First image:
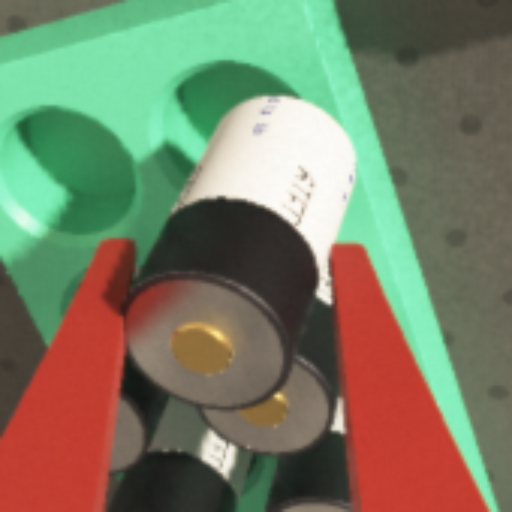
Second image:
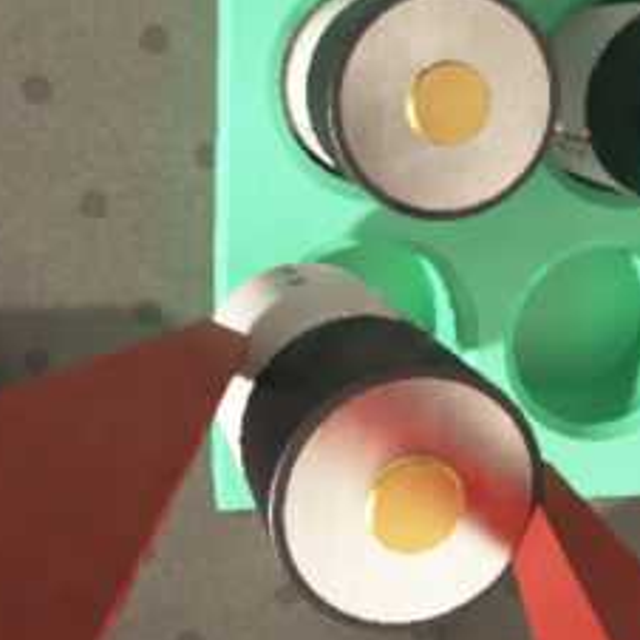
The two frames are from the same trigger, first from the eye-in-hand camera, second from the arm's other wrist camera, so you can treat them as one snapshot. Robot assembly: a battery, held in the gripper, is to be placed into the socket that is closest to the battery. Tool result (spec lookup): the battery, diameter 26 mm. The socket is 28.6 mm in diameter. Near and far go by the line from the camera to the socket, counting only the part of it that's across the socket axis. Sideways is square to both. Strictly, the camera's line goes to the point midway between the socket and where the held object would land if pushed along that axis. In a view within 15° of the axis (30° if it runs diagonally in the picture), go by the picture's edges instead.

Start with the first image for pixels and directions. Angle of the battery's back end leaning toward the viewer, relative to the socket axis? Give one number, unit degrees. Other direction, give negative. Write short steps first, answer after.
Tip at (283, 160)
50 mm back along its center line: (202, 345)
If it were straight, that would be at (219, 332)
The difference has a component of 18.8 px away from the viewer
At about 5.39 px/mm, that's 18.8 / 5.39 = 3.5 mm
Its back end leans asin(3.5 / 50) = 4° that way, so its tip points toward the viewer
Answer: -4
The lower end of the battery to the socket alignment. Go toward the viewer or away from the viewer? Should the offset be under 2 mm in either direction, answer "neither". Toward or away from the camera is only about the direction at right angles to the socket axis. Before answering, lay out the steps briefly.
The first image: tip at (283, 160), socket at (232, 141)
The second image: tip at (301, 356), socket at (371, 342)
Let g be the gap along the axis, d the offset away from the first image's camera, and s the offset to the right in the first image
s ≈ 9.8 mm
In the first image it looks -0.6 mm out along the axis: 0.51 g + 0.86 d - 0.04 s = -0.6
In the second image it looks -8.8 mm across the axis (right is positive): 0.96 d - 0.26 s = -8.8
Solving: g = 10.6 mm, d = -6.5 mm
Answer: away
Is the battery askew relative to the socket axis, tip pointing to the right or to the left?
right
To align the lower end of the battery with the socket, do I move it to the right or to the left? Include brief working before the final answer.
Tip at (283, 160), socket at (232, 141)
Gap along the axis ≈ 10.3 mm
Pushed straight in, it lands at (293, 133)
Its miss has a component of 52.8 px to the right
Scale that way ≈ 5.41 px/mm
Offset = 52.8 / 5.41 = 9.8 mm
Answer: left
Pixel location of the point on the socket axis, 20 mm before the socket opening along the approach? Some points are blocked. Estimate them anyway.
(207, 195)
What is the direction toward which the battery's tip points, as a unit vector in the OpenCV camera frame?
[0.28, -0.58, 0.76]
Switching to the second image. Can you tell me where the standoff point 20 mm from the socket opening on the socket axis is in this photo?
(401, 387)
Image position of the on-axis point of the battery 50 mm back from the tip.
(412, 502)
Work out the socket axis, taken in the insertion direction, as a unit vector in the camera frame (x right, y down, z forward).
[-0.19, -0.26, 0.95]
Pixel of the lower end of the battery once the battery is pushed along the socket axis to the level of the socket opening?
(291, 335)
